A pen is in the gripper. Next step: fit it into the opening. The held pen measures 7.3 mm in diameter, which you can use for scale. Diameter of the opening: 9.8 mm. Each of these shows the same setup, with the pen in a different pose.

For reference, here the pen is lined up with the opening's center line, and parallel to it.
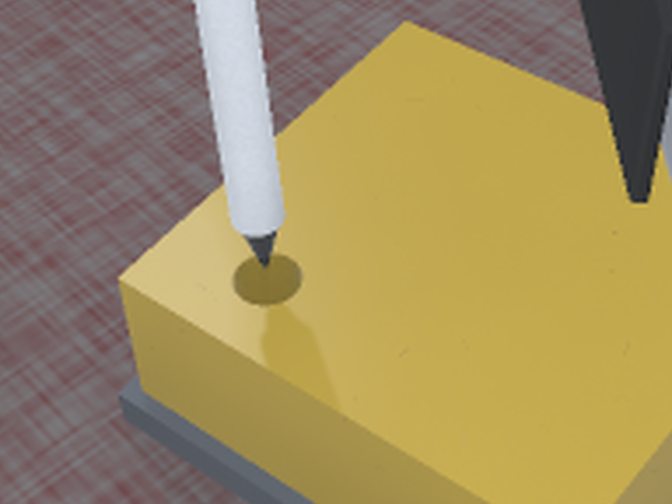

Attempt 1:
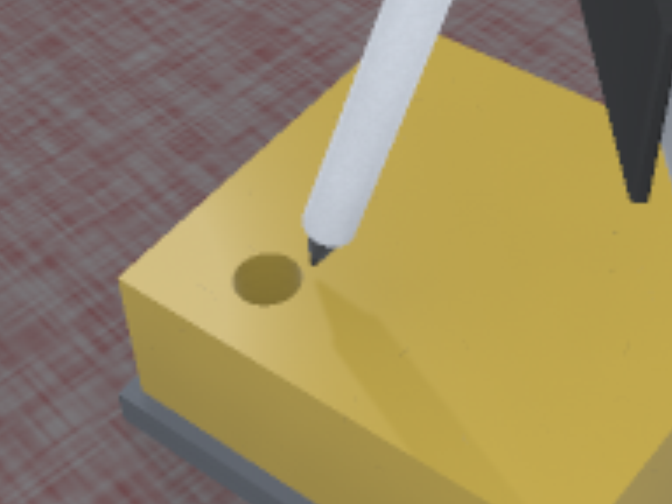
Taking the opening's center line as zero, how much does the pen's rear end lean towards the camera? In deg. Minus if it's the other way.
10
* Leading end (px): [313, 264]
